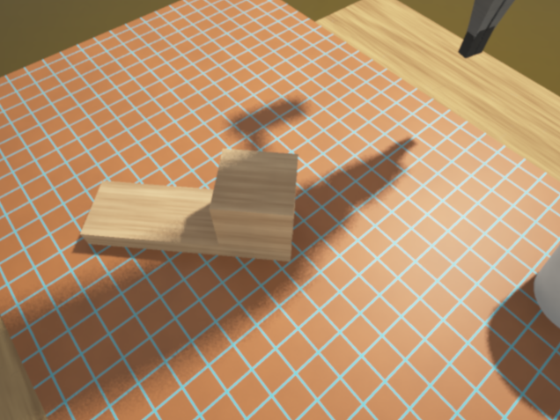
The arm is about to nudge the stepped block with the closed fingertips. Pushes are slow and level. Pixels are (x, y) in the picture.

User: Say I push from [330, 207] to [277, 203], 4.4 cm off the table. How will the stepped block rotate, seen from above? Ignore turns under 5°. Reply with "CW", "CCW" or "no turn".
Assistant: no turn
